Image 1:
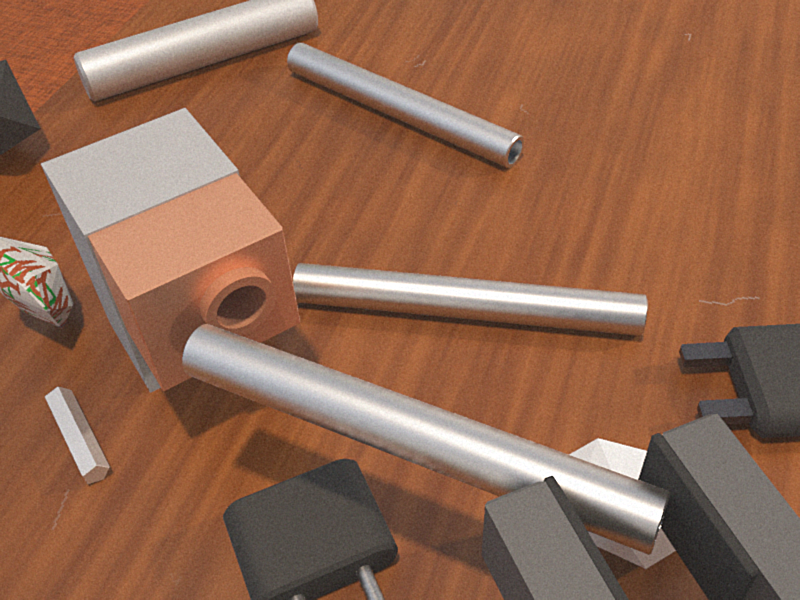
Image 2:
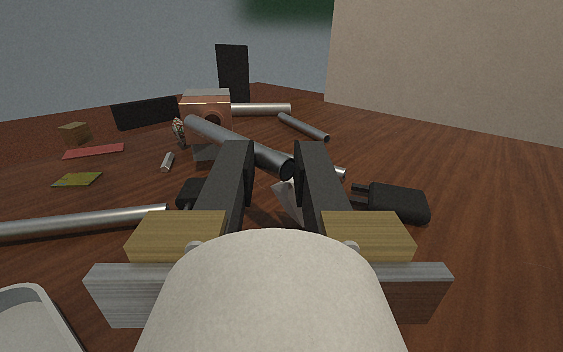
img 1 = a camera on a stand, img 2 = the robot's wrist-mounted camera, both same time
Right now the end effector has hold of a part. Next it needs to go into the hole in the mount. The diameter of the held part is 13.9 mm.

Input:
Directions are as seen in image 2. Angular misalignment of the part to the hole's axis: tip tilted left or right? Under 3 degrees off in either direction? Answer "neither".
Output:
left
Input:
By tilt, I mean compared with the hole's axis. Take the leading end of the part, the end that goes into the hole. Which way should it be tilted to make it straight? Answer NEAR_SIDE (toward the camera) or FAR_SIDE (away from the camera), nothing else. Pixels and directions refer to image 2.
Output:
NEAR_SIDE
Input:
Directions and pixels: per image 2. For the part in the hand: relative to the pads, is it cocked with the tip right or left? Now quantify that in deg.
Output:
left, 42 degrees
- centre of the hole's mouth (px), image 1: (242, 307)
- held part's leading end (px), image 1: (199, 350)
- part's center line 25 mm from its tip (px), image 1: (283, 381)
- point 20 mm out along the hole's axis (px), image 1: (276, 354)
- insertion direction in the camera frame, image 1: [-0.55, -0.60, 0.58]
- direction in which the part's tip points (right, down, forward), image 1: [-0.89, -0.29, 0.34]
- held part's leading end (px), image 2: (191, 122)
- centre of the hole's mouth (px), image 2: (212, 122)
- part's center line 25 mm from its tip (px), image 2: (205, 129)
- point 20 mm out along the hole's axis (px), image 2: (211, 129)
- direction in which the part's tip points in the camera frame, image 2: [-0.68, -0.36, 0.64]
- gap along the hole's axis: 10 mm
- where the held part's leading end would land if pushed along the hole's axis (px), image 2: (193, 118)
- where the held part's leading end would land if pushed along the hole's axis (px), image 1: (183, 324)
